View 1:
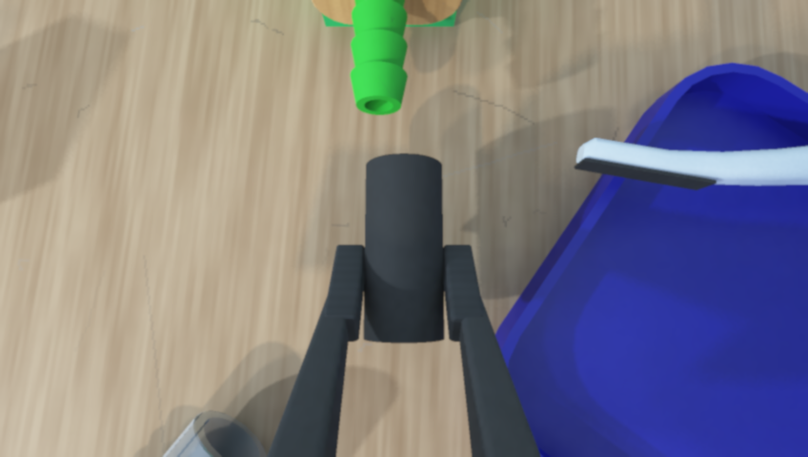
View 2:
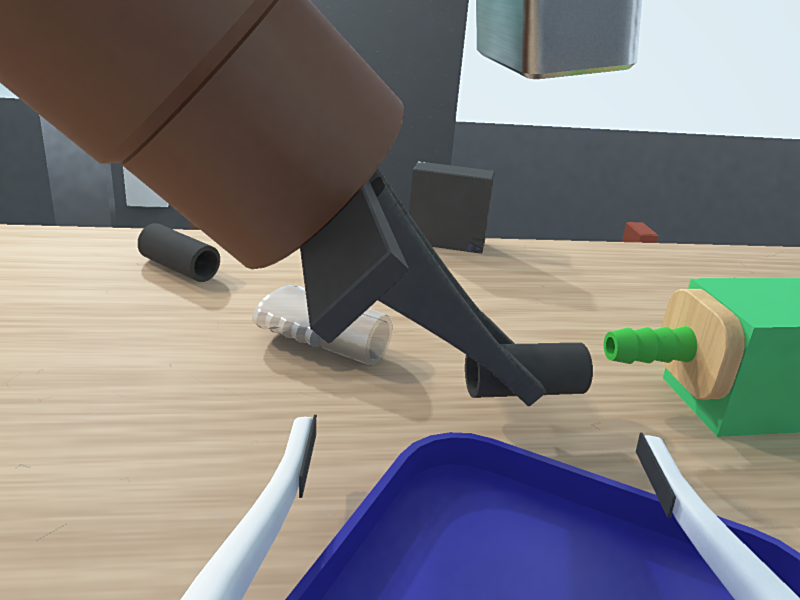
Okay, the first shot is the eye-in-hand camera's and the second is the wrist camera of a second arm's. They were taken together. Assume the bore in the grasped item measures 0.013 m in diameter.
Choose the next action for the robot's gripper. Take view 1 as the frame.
Shift the grasped item 5.6 mm to the left and 4.8 mm nearer to the camera. Then slide it straight on.
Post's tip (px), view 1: (378, 105)
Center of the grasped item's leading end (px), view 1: (403, 165)
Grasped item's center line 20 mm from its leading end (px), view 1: (403, 254)
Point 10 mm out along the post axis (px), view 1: (378, 150)
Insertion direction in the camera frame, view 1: [0.00, -0.99, 0.15]
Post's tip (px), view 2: (610, 346)
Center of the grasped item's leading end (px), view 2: (581, 368)
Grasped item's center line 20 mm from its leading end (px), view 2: (524, 369)
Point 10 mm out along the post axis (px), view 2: (582, 346)
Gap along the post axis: 11.8 mm
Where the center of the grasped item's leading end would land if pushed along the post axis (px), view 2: (614, 367)
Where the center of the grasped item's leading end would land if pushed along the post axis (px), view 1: (403, 115)
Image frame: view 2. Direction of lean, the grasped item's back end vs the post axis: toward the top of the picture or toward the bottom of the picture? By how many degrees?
0°
